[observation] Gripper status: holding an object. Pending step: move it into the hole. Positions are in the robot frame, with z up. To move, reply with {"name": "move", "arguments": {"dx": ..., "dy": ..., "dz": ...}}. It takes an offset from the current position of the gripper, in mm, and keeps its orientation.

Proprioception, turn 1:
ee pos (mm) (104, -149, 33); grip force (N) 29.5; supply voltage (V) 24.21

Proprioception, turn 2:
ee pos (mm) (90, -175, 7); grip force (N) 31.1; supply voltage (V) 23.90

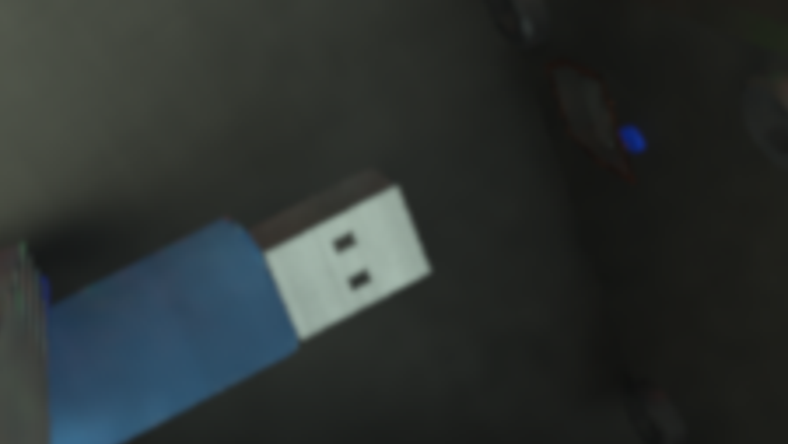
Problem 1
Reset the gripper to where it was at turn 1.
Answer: {"name": "move", "arguments": {"dx": 14, "dy": 26, "dz": 26}}

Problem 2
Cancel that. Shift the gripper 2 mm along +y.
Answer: {"name": "move", "arguments": {"dx": 0, "dy": 2, "dz": 0}}
